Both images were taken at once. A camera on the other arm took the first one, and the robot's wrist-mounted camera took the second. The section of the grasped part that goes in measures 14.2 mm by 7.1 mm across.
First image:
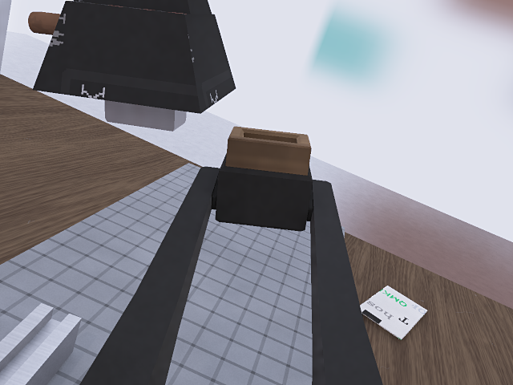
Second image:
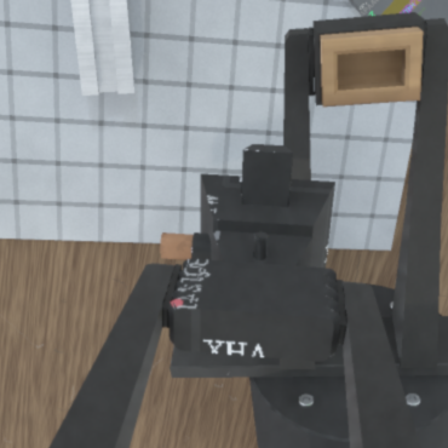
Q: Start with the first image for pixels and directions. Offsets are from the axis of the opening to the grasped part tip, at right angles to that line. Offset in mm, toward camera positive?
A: 29 mm
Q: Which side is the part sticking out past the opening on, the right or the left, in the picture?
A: left
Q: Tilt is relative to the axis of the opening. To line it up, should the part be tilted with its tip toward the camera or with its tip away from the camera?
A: Tilt it 2° with its tip toward the camera.
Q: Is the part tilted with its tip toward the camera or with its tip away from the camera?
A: It's tilted 2° with its tip away from the camera.
